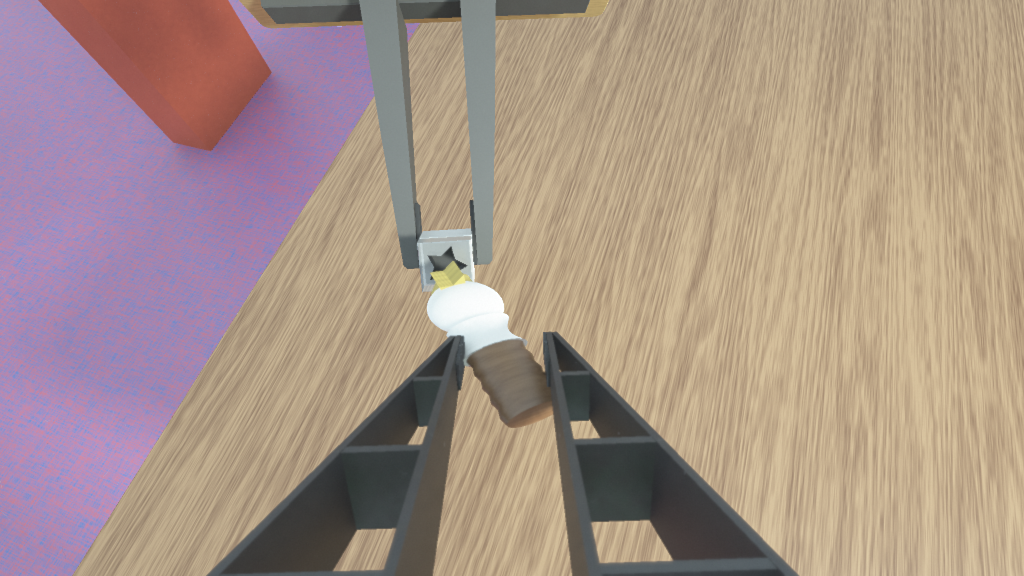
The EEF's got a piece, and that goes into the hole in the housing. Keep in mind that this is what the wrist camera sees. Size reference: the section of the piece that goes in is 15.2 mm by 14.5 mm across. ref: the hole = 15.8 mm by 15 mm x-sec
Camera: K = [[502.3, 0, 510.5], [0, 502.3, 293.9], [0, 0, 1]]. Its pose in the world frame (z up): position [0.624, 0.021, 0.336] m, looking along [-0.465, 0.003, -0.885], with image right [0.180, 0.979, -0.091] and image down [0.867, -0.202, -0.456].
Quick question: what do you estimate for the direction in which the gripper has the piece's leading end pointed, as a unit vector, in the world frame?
[-0.89, -0.32, -0.31]

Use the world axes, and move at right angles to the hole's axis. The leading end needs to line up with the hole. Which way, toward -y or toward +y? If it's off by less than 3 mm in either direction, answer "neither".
neither

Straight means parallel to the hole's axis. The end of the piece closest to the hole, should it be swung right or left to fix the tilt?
It should be swung right.

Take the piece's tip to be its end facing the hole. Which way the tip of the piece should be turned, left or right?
It should be turned to the right.

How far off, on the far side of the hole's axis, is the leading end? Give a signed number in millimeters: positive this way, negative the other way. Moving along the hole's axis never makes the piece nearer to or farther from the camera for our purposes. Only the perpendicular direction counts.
2

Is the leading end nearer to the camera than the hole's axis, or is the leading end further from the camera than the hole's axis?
further

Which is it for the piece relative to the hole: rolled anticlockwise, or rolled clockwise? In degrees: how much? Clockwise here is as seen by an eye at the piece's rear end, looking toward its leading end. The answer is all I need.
clockwise, 0.8 degrees

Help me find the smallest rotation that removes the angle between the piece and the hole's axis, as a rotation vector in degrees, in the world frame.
[13, -23, -14]

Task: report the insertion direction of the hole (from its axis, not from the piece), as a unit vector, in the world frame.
[-0.73, 0.00, -0.69]

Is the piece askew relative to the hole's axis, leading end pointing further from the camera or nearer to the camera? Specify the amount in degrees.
nearer, 14.5 degrees

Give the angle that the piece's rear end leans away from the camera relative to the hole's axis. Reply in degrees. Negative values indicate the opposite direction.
14.5

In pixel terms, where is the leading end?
(446,278)

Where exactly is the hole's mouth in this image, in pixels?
(446,266)

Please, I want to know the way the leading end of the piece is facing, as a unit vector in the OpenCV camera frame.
[-0.45, -0.57, 0.69]

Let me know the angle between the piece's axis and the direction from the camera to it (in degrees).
40.6 degrees

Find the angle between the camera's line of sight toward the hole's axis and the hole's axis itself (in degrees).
15.6 degrees

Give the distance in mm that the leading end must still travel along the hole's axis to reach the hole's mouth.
8 mm

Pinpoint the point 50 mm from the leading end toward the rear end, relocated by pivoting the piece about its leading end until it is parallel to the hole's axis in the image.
(437,331)

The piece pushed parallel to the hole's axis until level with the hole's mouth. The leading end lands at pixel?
(448,272)
